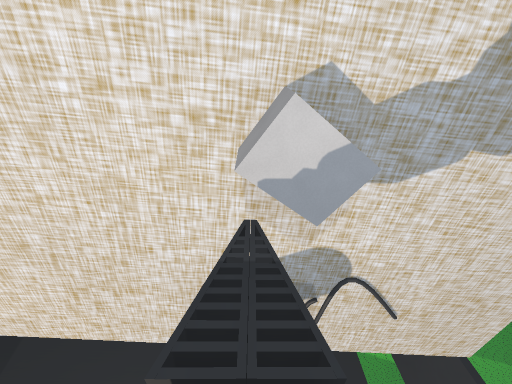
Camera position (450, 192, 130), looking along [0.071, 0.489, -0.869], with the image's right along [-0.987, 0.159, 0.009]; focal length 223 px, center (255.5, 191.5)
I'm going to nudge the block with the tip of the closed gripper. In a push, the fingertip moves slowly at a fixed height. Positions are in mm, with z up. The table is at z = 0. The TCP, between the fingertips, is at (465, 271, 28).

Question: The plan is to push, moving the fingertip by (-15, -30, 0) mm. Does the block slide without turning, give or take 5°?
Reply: No.

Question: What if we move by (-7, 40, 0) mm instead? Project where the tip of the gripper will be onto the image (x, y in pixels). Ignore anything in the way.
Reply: (270, 272)

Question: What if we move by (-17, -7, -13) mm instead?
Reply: (275, 199)

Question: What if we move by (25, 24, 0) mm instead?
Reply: (218, 260)
